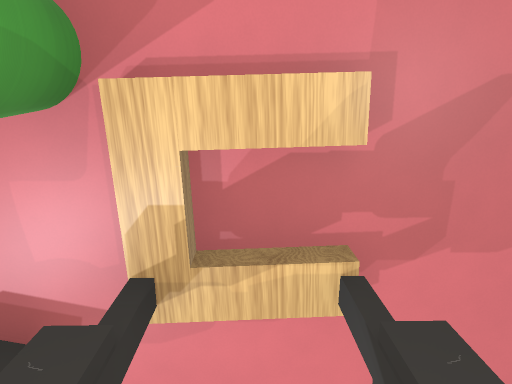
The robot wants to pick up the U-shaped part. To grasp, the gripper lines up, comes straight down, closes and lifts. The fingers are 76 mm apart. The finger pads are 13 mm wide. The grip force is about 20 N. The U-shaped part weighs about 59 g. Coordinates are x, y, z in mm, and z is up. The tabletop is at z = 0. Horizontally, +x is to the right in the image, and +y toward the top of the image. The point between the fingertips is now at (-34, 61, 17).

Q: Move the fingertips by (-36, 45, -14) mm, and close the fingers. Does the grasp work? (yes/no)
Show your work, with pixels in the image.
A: Open fingertips: (68, 179) and (251, 178)
Their height above the table: 3 mm
Way in: clear.
The fingers overlap it by 13 mm from their tips.
Width at the pads: 25 mm
Once gripped, the pads press on it head-on.
Weight: about 59 g
Center of mass: (225, 204), 29 mm horizontally from the middle of where it's gripped
The pads can hold that.
Answer: yes

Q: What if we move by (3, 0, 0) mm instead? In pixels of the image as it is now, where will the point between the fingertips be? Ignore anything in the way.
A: (256, 290)
